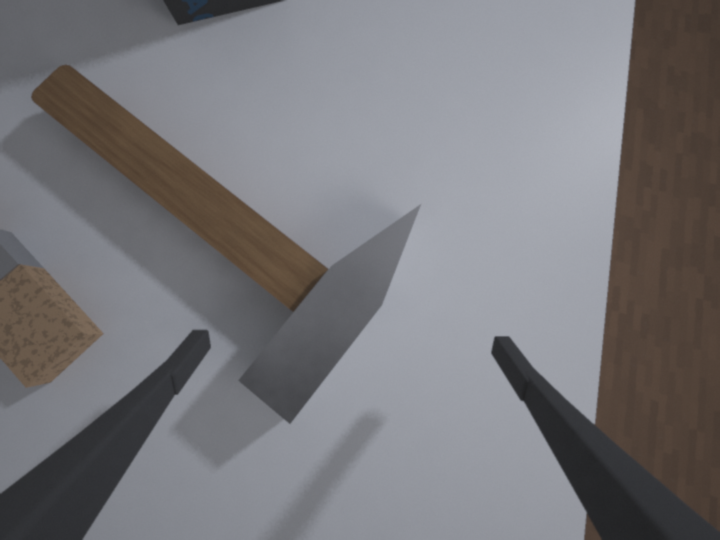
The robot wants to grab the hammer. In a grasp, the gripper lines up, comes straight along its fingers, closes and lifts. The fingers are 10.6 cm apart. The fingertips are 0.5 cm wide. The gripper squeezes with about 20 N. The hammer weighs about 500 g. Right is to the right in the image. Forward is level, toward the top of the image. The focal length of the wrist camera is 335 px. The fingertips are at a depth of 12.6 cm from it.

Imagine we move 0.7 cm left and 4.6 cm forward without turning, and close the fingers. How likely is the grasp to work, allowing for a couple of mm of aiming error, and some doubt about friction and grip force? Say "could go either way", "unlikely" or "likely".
unlikely

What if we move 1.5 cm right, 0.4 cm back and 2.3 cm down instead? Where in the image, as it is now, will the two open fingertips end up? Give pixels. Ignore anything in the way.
(265, 345) and (503, 350)
